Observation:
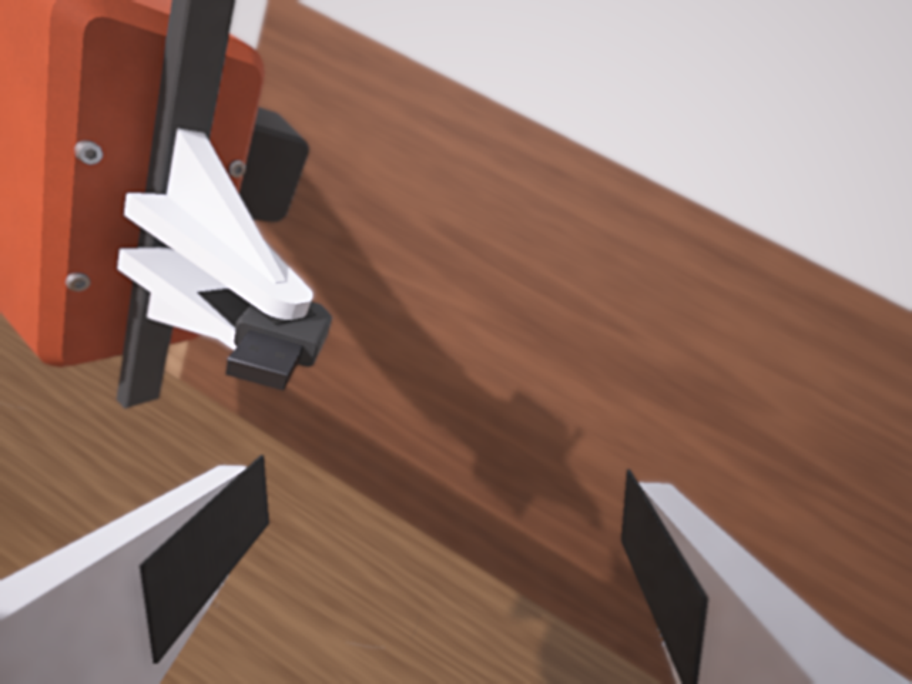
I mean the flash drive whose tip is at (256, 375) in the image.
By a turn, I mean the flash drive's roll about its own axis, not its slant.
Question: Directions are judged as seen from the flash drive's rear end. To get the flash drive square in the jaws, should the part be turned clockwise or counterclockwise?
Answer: counterclockwise
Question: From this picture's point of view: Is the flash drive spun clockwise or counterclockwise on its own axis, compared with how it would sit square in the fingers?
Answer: counterclockwise
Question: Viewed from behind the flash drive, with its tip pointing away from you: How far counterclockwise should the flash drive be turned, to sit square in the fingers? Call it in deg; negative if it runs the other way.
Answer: 5
